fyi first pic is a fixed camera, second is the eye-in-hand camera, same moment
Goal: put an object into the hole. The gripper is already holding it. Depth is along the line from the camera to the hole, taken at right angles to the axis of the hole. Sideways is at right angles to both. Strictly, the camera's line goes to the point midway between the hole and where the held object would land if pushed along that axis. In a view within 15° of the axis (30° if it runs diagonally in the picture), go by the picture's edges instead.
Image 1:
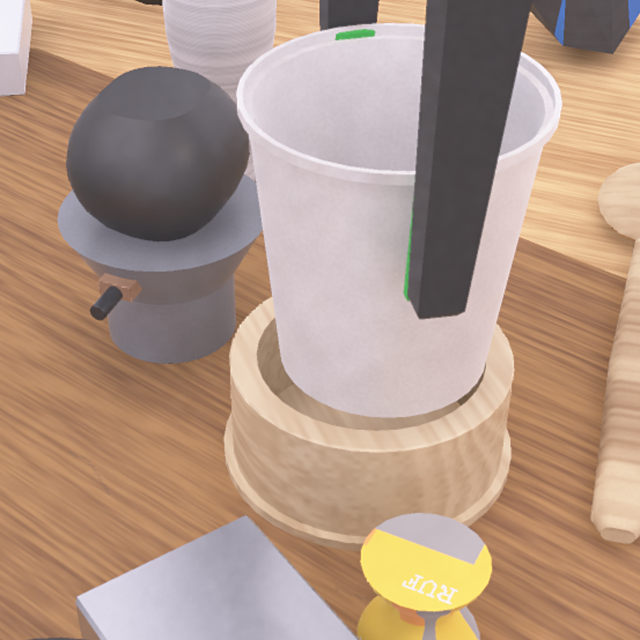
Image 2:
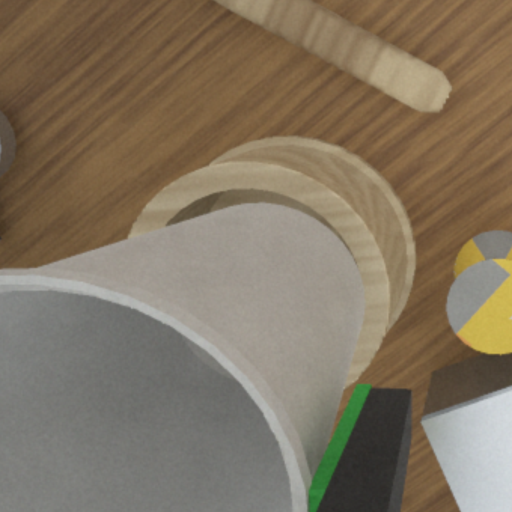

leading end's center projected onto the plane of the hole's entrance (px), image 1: (381, 365)
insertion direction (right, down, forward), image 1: [0.02, 0.77, 0.64]
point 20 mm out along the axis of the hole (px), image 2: (208, 338)
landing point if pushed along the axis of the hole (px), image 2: (274, 290)
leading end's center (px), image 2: (266, 298)
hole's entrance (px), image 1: (370, 353)

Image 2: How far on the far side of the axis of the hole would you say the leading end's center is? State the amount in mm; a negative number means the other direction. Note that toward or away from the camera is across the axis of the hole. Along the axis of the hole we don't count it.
-3.9
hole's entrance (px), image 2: (254, 294)
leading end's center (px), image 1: (382, 349)
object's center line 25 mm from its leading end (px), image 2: (206, 360)
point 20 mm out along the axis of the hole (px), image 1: (374, 275)
